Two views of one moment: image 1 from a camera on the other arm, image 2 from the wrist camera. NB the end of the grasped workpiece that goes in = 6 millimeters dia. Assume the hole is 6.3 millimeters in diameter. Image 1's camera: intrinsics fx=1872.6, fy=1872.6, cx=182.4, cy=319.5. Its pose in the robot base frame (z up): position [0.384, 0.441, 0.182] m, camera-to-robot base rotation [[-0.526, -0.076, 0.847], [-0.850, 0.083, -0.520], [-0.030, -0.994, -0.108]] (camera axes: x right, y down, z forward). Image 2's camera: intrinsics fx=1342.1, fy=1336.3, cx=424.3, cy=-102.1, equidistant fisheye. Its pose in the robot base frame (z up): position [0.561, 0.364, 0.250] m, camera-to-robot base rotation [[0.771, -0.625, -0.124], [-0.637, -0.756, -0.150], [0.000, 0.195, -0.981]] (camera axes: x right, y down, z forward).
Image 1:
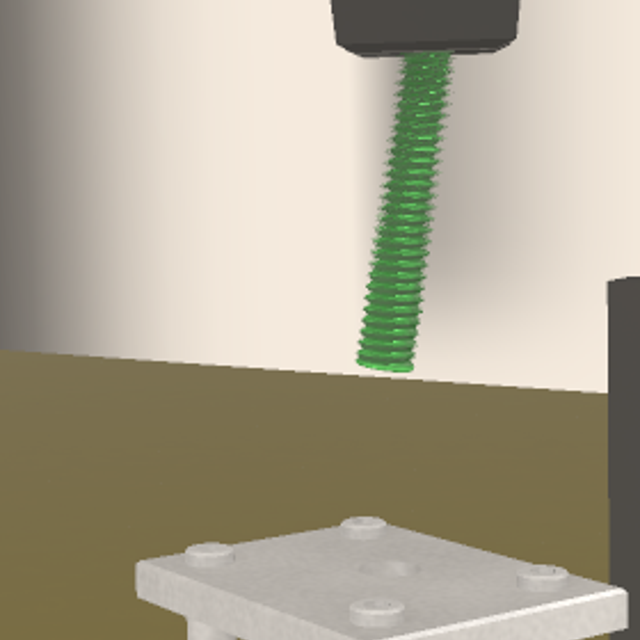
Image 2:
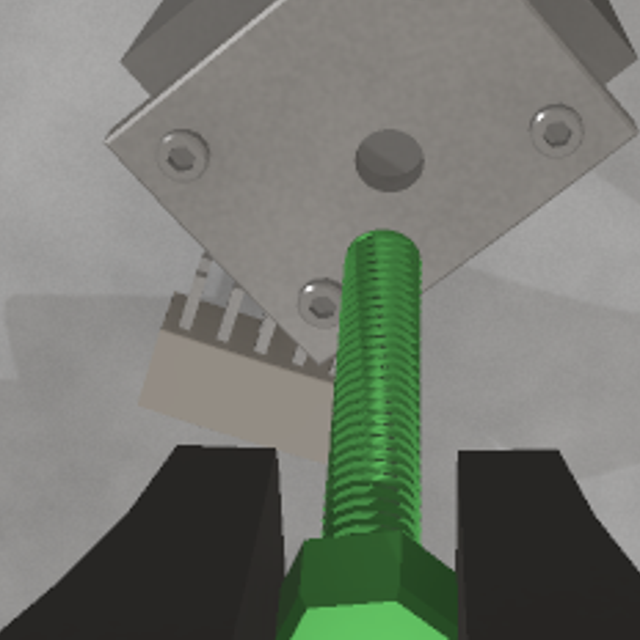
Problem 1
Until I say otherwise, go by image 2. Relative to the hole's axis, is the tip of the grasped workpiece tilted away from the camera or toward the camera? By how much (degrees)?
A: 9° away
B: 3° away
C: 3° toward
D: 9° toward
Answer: D
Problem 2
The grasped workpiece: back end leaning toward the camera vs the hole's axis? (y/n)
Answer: No
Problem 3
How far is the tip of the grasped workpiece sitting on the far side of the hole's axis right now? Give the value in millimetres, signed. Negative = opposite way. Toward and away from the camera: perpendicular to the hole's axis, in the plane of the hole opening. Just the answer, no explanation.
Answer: -0.1
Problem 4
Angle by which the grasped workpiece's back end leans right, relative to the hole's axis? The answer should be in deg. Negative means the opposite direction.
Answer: 1
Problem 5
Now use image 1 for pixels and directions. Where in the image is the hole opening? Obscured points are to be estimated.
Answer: (389, 569)
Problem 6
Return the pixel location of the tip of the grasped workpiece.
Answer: (384, 367)
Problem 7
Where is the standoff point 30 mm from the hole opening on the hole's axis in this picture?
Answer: (383, 266)
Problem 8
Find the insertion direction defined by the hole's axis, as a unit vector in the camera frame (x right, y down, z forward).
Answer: [0.03, 0.99, 0.11]
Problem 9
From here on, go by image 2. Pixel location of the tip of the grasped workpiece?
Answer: (383, 258)
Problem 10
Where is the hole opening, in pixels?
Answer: (389, 161)
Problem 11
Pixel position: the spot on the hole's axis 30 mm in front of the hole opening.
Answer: (379, 322)
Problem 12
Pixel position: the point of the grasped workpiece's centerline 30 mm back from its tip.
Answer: (370, 546)
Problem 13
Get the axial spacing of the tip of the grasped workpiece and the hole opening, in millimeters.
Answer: 20.1 mm
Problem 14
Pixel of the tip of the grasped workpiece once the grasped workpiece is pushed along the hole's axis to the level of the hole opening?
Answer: (389, 160)
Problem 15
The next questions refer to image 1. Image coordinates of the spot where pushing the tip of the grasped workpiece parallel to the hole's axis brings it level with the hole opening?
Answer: (388, 568)
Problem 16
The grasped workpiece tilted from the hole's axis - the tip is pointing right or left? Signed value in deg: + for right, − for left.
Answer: -9
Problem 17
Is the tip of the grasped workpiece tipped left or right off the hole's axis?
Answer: Left
